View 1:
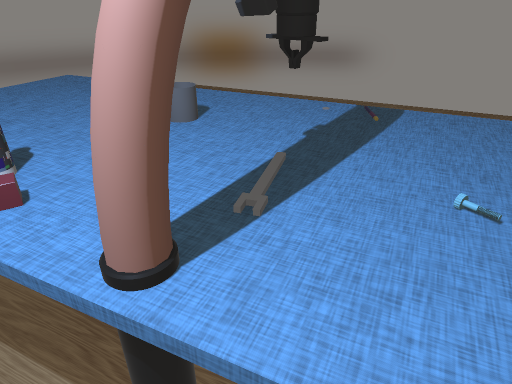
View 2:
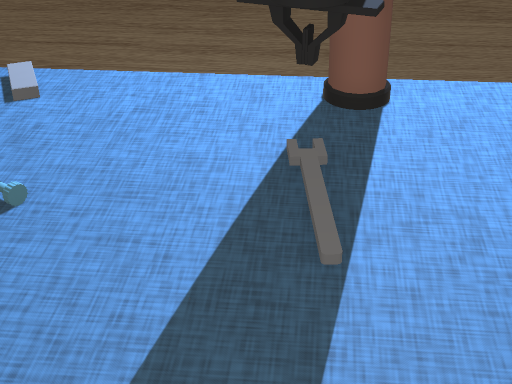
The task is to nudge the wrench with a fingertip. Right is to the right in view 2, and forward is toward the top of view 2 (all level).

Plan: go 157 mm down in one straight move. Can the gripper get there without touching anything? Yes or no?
Yes
